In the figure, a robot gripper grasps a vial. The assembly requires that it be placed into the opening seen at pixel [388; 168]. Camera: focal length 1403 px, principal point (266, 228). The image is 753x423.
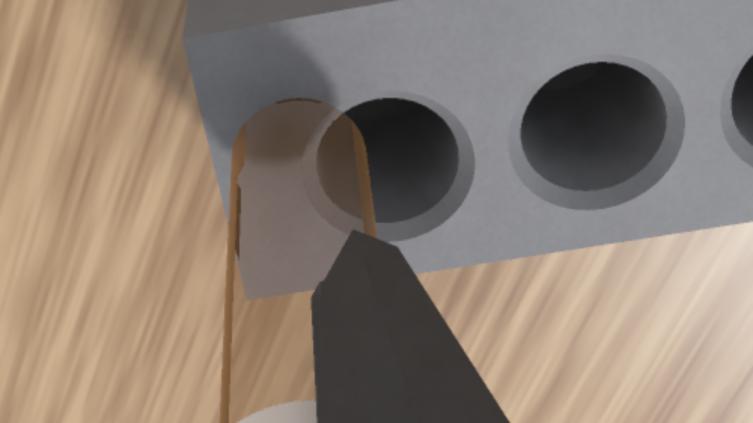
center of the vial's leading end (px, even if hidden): (298, 155)
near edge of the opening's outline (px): (384, 104)
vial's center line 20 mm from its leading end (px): (302, 242)
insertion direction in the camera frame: [0.01, -0.52, 0.85]
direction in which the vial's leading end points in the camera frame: [0.00, -0.51, 0.86]
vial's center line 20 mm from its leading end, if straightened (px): (300, 244)
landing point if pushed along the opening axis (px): (298, 135)

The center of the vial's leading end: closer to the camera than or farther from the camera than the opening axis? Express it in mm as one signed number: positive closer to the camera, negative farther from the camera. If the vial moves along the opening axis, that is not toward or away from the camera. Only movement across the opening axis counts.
6

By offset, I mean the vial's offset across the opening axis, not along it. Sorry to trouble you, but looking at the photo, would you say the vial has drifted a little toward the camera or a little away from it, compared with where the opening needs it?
toward

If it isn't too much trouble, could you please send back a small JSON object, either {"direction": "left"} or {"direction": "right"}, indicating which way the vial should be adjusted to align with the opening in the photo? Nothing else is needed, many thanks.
{"direction": "right"}
